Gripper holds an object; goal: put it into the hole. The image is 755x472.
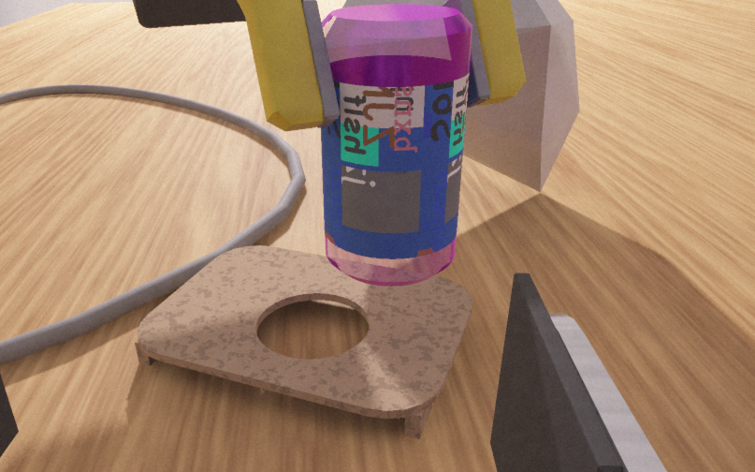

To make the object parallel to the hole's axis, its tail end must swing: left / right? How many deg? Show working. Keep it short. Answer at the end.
Bottom at (389, 258)
30 mm back along its center line: (392, 97)
If it were straight, that would be at (392, 97)
The difference has a component of 0.0 px right
At about 6.14 px/mm, that's 0.0 / 6.14 = 0.0 mm
Its tail end leans asin(0.0 / 30) = 0° that way
So: 0°
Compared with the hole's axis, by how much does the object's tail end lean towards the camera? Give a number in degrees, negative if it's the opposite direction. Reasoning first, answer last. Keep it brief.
If it were straight, the object would be seen about 61° from end-on
It's seen about 61° from end-on
Its tail end leans 61 - 61 = 0°
So: 0
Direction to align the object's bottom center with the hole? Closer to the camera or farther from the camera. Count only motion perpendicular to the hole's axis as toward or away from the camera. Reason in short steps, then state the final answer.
Bottom at (389, 258), hole at (312, 323)
Gap along the axis ≈ 23.0 mm
Pushed straight in, it lands at (387, 357)
Its miss has a component of 35.2 px closer to the camera
Scale that way ≈ 2.82 px/mm
Offset = 35.2 / 2.82 = 12.5 mm
So: farther
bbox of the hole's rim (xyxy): [256, 293, 369, 359]
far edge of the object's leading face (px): (386, 234)
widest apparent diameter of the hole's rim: 114 px
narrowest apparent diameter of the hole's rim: 65 px
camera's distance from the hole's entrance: 13.7 cm
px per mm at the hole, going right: 4.5
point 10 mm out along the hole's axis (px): (310, 284)
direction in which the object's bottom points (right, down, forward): [0.02, 0.88, 0.47]
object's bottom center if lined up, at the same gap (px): (308, 230)
